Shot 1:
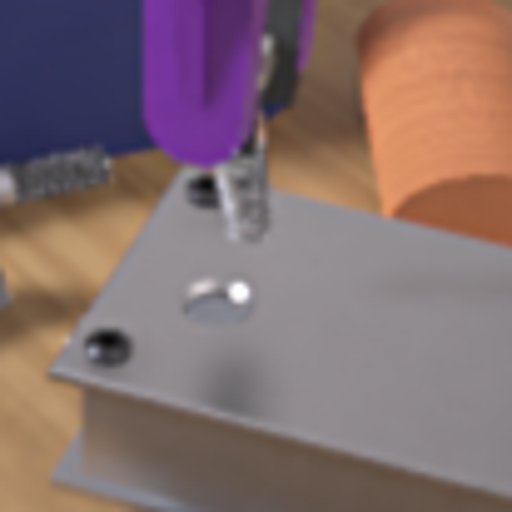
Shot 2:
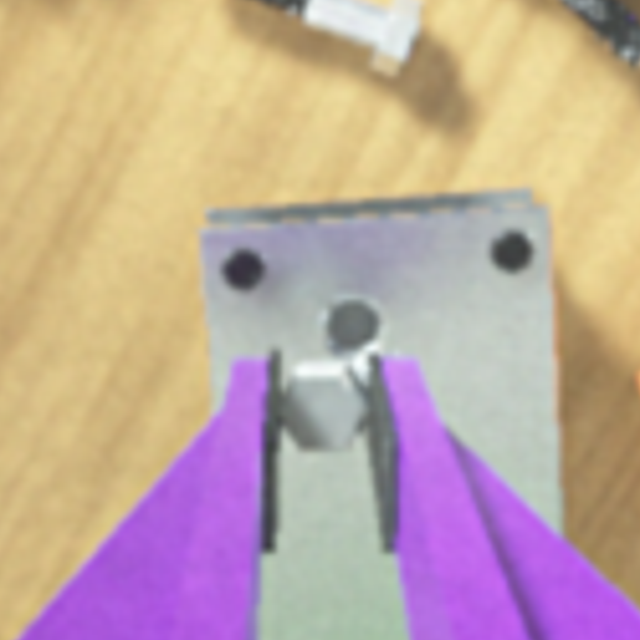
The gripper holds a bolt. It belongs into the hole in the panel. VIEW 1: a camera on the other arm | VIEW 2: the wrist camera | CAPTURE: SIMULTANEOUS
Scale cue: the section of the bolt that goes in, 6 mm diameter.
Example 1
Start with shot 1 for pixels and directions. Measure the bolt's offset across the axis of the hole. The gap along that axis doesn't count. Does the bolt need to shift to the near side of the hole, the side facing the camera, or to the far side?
near

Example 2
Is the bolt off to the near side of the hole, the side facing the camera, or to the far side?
far

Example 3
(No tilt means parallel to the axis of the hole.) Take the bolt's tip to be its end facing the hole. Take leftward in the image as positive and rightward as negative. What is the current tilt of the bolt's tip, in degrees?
-9°

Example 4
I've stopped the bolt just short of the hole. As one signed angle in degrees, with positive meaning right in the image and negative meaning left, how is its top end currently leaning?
-9°

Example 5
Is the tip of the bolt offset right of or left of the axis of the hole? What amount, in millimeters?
3.5 mm right

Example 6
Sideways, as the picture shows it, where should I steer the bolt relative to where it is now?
Further left

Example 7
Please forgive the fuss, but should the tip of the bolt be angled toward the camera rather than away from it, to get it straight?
Yes

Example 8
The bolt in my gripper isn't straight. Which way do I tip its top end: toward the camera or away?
Away from the camera.
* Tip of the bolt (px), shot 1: (251, 226)
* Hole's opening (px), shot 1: (217, 303)
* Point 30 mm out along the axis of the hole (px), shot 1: (229, 98)
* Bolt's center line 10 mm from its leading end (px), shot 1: (242, 169)
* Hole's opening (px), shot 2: (353, 327)
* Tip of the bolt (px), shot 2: (377, 366)
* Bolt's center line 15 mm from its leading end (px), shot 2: (350, 387)
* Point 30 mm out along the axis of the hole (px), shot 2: (362, 382)
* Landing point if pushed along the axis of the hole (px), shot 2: (373, 347)
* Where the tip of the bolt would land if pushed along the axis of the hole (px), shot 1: (245, 297)

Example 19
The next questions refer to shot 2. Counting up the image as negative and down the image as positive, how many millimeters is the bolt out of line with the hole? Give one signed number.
+2.7 mm

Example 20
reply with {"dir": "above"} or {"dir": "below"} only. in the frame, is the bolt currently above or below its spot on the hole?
{"dir": "below"}

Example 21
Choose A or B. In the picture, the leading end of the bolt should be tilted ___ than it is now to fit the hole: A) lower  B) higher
B

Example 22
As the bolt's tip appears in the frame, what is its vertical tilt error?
Tip tilted down
